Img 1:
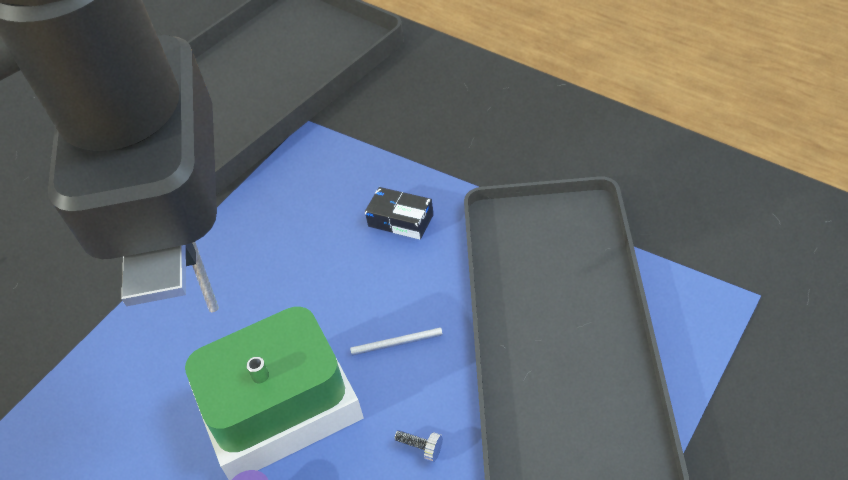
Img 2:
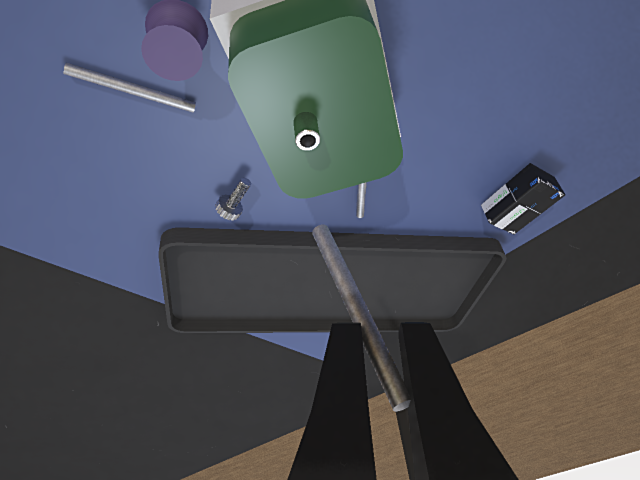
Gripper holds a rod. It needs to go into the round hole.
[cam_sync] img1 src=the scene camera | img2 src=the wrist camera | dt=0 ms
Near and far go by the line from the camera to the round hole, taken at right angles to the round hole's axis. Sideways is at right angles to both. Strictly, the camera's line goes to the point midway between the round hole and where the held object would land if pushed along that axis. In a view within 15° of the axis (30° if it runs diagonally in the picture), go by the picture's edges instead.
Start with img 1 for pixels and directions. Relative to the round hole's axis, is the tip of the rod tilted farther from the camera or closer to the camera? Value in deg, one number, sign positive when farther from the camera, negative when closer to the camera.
-13

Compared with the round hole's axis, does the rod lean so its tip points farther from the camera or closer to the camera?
closer
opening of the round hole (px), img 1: (255, 363)
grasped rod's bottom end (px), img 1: (213, 308)
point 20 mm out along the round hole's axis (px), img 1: (244, 340)
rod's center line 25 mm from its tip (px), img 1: (198, 265)
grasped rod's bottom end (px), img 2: (320, 230)
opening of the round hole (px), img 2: (307, 141)
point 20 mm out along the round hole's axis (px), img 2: (313, 178)
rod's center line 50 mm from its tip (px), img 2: (397, 392)
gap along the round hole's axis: 49.3 mm
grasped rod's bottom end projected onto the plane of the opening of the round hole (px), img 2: (305, 125)
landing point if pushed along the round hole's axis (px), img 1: (241, 367)
